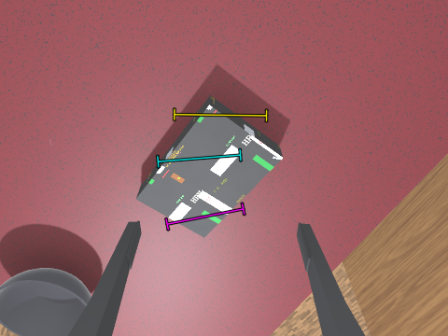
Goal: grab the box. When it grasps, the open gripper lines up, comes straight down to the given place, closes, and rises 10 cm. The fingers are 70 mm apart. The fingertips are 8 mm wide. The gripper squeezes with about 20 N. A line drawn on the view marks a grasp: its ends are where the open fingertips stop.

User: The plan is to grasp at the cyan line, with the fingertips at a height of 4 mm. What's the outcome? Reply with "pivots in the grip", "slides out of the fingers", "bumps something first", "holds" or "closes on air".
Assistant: bumps something first
